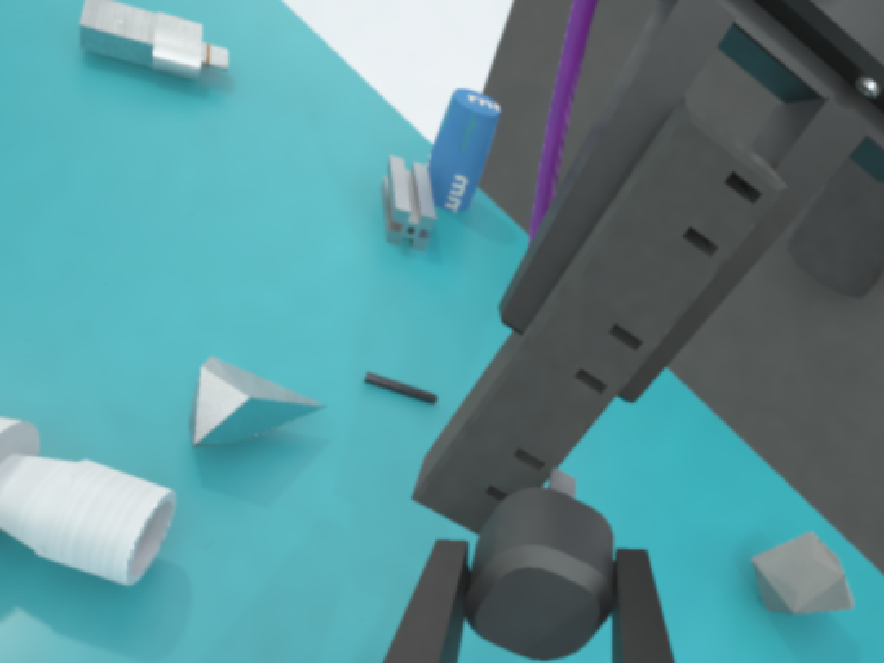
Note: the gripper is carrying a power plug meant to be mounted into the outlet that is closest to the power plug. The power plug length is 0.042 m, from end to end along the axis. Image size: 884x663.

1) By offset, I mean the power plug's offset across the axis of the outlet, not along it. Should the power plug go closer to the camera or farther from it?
Closer

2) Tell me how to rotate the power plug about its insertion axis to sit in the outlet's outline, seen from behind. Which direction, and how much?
Clockwise, 4 degrees

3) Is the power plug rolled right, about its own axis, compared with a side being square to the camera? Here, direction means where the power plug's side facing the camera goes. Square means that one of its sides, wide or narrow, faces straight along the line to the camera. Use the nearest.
Yes

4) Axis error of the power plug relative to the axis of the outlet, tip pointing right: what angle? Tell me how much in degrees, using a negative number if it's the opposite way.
+1

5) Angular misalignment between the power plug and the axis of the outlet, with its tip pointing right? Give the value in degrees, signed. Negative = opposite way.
+1

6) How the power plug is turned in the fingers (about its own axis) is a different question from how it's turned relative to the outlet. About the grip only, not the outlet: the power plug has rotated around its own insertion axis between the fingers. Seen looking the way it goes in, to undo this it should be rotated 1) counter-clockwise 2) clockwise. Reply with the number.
1

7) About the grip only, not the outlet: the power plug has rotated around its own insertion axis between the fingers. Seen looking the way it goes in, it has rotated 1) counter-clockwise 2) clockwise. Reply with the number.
2

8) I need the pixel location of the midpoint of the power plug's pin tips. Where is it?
(549, 493)

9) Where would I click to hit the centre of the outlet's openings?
(514, 478)

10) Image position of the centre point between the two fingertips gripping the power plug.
(541, 567)

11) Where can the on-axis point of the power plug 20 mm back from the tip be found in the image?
(544, 545)

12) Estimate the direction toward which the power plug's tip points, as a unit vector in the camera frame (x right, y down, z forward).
[0.04, -0.55, 0.84]

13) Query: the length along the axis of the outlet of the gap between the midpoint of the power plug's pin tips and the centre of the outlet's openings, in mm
0

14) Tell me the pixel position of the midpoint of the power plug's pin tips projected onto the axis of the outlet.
(514, 479)

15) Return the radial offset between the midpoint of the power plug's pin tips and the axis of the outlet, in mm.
9
